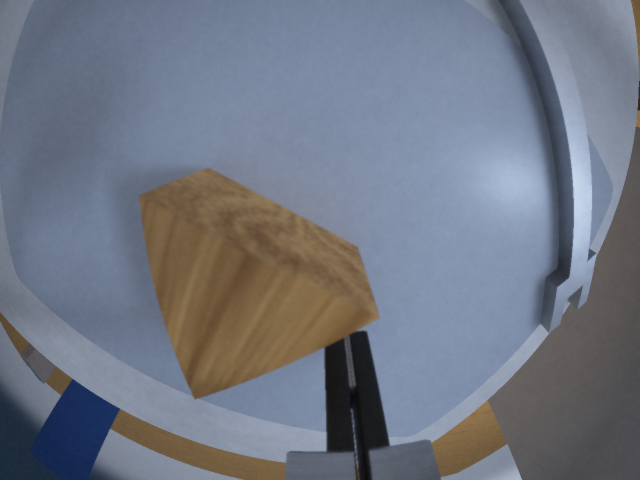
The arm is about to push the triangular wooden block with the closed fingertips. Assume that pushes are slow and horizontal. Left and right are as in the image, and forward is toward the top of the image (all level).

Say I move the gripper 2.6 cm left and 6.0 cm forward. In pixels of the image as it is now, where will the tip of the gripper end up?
(273, 215)

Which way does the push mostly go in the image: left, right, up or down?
up

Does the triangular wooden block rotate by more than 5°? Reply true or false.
true

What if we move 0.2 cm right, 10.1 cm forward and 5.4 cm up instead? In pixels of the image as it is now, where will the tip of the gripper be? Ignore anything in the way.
(453, 5)
